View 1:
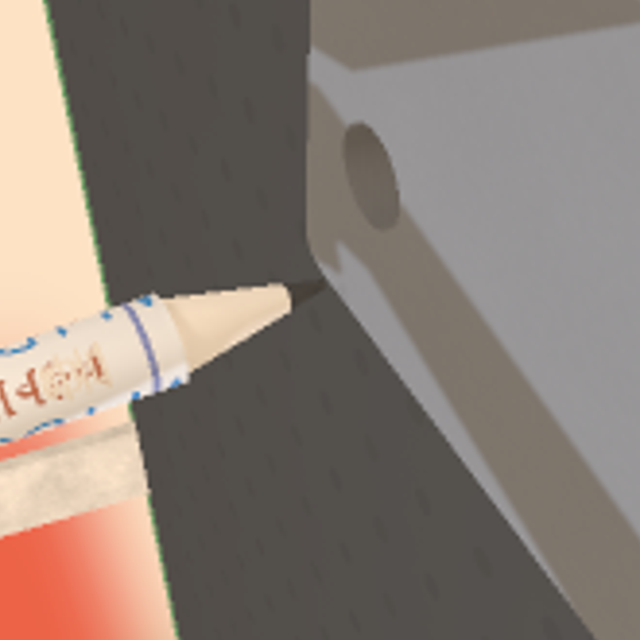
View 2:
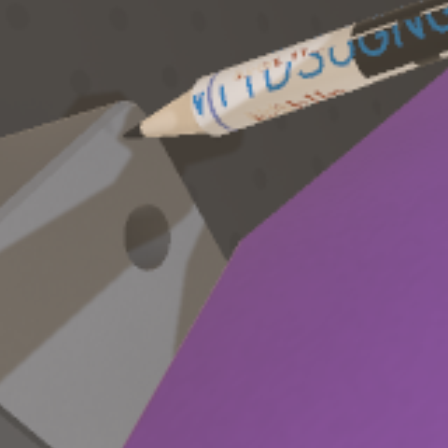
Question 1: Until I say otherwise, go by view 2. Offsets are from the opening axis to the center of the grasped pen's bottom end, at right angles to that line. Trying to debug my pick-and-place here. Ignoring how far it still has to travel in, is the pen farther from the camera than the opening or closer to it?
Closer
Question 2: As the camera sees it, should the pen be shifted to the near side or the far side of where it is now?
the far side
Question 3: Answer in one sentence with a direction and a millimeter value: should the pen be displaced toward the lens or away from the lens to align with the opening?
It should be displaced 2 mm away from the lens.
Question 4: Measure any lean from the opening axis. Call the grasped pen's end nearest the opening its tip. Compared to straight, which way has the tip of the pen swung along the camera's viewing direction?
Away from the camera
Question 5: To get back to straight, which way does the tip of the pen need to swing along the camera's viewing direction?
Toward the camera
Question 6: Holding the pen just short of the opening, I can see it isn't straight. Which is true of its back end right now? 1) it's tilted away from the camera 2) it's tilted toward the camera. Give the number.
2
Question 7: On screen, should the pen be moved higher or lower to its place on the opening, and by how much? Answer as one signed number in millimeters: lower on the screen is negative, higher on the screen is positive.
-14 mm
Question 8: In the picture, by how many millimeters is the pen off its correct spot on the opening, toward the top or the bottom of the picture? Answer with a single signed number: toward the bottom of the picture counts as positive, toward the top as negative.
-14 mm
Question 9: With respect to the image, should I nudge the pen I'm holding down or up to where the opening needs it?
down
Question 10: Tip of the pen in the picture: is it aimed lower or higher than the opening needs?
lower
